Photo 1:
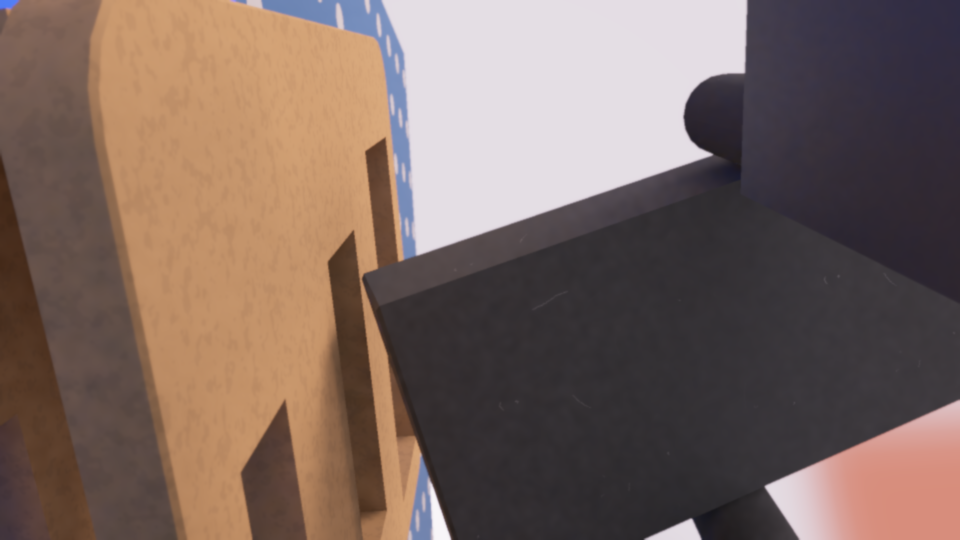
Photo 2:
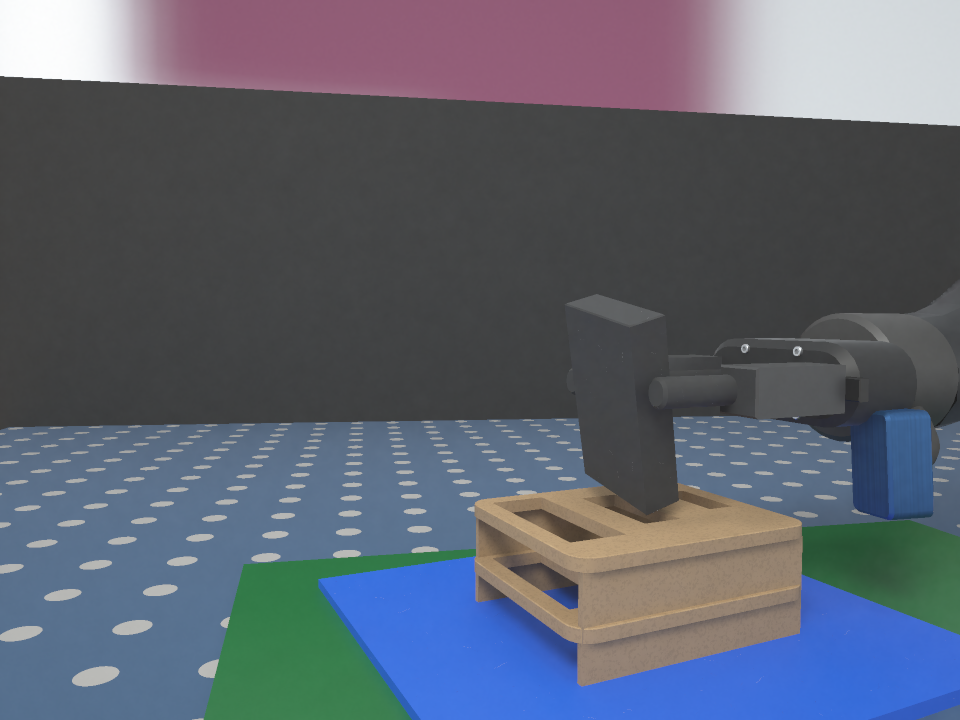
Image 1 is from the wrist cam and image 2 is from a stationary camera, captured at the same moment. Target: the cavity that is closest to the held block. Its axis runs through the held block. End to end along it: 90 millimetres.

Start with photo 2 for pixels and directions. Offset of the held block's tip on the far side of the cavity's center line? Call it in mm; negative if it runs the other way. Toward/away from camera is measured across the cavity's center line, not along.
5.9
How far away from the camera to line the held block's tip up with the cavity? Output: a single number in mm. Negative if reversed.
-5.9
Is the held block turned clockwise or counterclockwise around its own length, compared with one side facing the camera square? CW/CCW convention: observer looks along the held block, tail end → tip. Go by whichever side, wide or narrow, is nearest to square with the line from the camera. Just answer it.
Counterclockwise
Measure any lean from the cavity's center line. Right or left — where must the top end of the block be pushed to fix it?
It must be pushed to the right.
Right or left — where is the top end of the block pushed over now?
It is pushed over to the left.
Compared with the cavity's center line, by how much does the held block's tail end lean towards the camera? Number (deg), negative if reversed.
19
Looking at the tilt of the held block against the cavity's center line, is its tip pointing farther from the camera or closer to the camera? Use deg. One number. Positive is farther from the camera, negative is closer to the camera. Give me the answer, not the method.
19
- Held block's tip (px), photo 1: (418, 441)
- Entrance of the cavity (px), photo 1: (361, 404)
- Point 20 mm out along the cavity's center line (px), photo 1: (494, 397)
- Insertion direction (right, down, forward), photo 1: [-1.00, 0.06, 0.03]
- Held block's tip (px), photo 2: (629, 487)
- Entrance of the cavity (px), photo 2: (628, 508)
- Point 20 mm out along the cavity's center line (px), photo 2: (629, 465)
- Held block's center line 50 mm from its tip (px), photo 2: (620, 391)
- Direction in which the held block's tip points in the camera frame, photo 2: [0.15, 0.93, 0.34]
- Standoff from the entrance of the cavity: 8.5 mm
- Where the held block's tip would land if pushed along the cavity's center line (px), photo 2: (629, 505)
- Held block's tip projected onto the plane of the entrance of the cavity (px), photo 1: (360, 444)
